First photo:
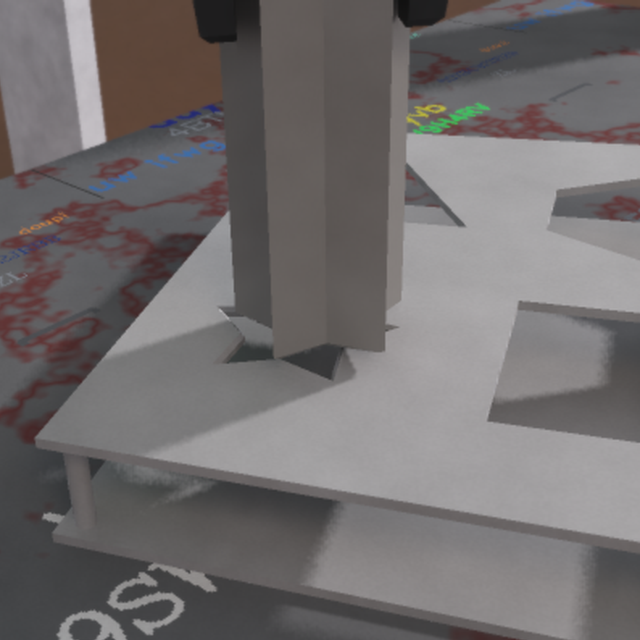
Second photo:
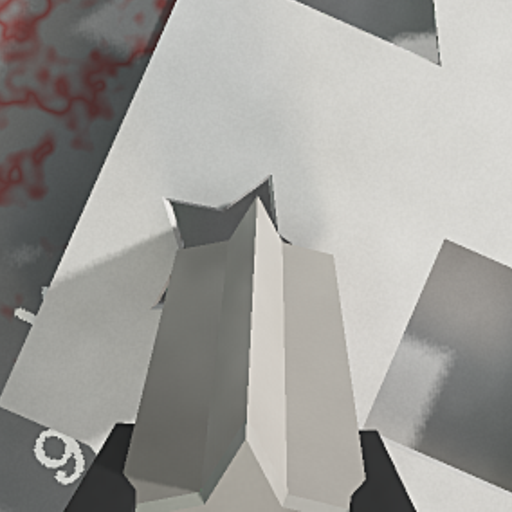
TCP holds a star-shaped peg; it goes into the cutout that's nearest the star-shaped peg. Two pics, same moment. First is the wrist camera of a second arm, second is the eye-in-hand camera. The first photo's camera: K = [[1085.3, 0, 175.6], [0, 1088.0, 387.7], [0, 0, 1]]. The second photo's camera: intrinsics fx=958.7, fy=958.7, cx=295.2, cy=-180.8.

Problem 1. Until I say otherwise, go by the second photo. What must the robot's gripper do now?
Twist the star-shaped peg 22 degrees clockwise, as seen from its rear end. Move the star-shaped peg 5.5 mm left and 2.2 mm towards the camera. Then push it straight in.
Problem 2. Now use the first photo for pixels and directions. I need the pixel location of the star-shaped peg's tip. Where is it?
(321, 323)
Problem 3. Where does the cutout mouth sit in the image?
(296, 330)
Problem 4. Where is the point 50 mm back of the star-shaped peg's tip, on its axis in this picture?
(318, 104)
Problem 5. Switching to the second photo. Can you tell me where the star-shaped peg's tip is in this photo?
(254, 275)
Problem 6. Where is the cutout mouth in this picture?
(233, 260)
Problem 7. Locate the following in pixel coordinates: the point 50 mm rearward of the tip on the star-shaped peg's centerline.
(248, 394)
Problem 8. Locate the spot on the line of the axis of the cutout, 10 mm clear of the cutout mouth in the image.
(231, 279)
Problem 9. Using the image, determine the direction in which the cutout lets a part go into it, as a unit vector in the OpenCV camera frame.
[-0.02, 0.02, 1.00]
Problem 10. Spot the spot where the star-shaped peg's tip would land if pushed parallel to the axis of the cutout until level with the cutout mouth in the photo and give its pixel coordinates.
(254, 270)
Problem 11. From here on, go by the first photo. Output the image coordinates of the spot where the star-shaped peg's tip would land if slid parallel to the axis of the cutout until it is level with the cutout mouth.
(321, 334)
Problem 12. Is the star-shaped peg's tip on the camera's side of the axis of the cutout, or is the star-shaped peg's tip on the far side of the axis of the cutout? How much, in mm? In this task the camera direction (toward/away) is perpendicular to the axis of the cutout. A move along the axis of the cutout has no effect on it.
camera's side, 1.9 mm
